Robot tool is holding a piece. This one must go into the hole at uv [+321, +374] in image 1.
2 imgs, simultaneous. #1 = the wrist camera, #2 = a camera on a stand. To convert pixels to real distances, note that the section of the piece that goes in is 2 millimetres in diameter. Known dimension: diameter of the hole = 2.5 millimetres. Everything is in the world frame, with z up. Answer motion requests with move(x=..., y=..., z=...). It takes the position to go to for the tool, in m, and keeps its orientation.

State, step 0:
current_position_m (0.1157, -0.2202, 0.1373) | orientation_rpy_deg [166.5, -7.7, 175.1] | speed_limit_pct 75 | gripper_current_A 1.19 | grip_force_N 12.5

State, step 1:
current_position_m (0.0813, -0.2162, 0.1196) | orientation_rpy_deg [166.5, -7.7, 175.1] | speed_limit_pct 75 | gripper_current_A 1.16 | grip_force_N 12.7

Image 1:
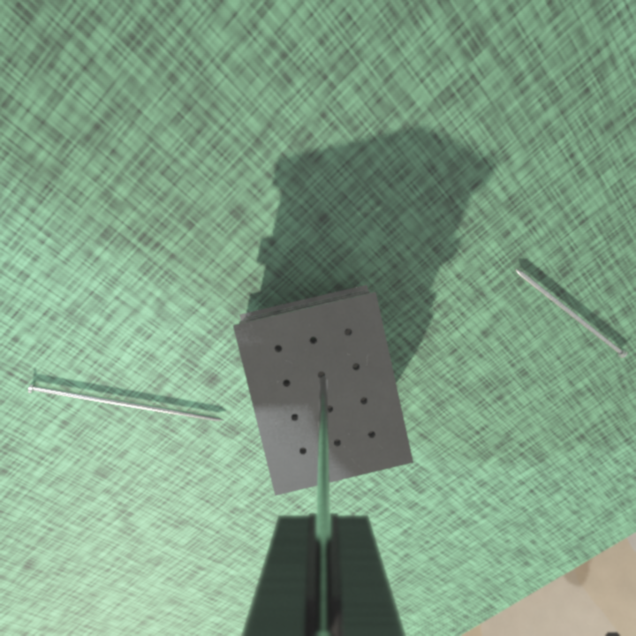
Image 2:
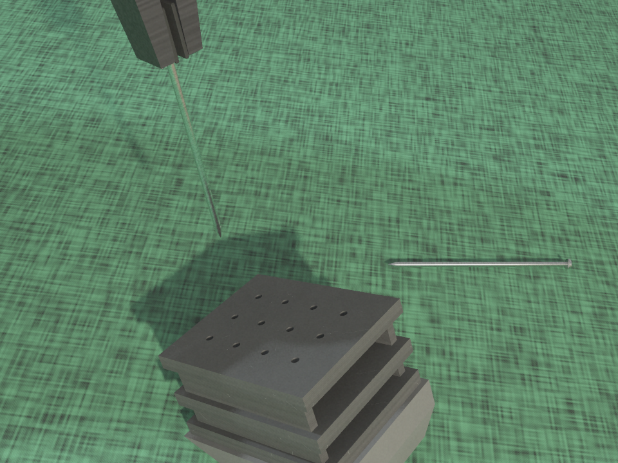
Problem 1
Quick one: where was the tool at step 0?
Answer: (0.1157, -0.2202, 0.1373)
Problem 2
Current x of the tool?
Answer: 0.0813
